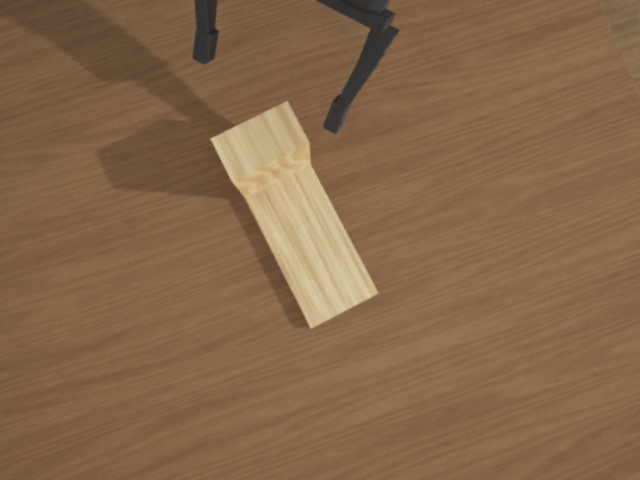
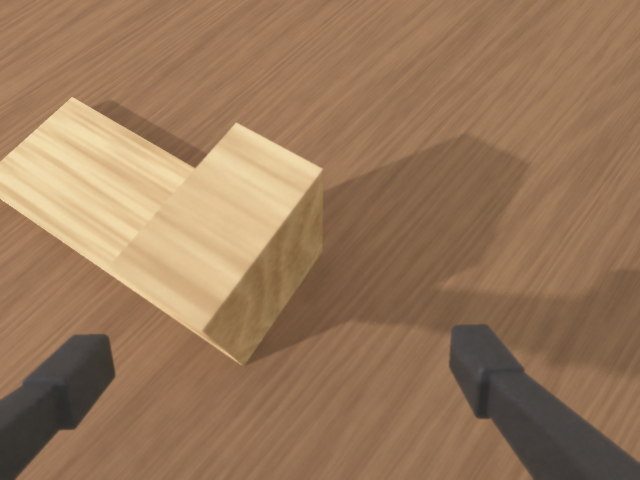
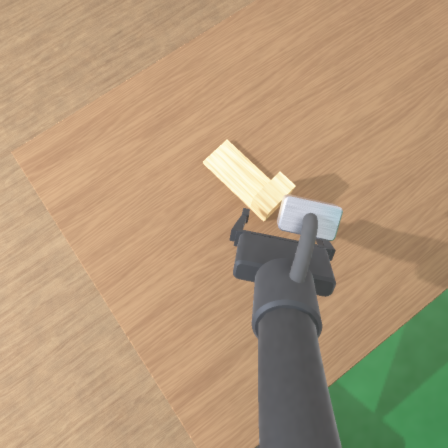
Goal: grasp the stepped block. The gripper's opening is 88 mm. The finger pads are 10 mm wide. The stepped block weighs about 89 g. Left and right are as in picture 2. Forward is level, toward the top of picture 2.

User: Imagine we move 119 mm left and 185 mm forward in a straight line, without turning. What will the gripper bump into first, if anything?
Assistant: The stepped block
